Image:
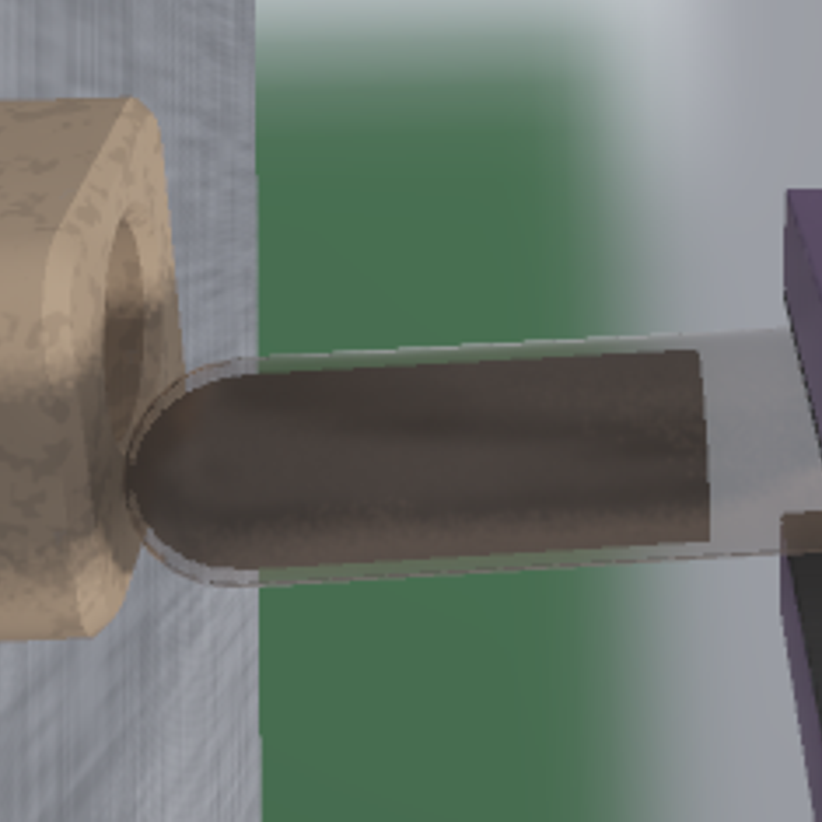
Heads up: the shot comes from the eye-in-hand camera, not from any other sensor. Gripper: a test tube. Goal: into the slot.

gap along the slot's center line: 1 mm
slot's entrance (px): (135, 328)
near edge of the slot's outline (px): (107, 325)

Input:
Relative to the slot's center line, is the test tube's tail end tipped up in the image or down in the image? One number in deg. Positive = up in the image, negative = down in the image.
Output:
+1
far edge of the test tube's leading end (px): (132, 476)
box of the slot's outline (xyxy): [107, 216, 159, 442]
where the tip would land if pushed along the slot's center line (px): (112, 478)
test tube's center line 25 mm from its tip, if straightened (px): (422, 466)
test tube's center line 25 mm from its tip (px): (421, 460)

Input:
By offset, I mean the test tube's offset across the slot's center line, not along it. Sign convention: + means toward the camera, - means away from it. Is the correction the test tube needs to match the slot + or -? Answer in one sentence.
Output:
The correction is -.

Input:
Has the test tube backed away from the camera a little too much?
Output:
No
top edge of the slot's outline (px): (137, 217)
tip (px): (127, 477)
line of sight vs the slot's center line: 77 deg
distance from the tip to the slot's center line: 15 mm
